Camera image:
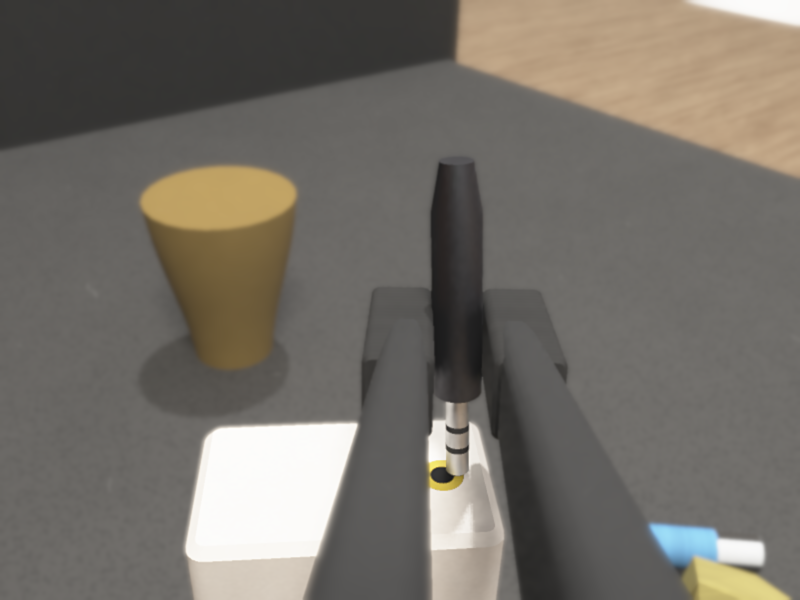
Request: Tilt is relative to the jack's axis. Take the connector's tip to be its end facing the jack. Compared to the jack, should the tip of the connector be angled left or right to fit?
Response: Left.
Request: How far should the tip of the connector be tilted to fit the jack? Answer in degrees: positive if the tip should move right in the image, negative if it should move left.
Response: -3.9°
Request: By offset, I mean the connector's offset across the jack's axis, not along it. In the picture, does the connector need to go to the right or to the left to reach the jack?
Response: It needs to go to the left.
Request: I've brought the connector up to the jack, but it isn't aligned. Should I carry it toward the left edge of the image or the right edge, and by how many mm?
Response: The left edge, 2.3 mm
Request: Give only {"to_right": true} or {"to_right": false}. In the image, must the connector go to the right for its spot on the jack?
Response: {"to_right": false}
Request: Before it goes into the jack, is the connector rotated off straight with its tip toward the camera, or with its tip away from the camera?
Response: It's rotated with its tip toward the camera.
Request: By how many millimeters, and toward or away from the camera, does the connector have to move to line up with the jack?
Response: 0.8 mm toward the camera.
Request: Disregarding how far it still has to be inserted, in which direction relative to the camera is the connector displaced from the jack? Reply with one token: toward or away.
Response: away
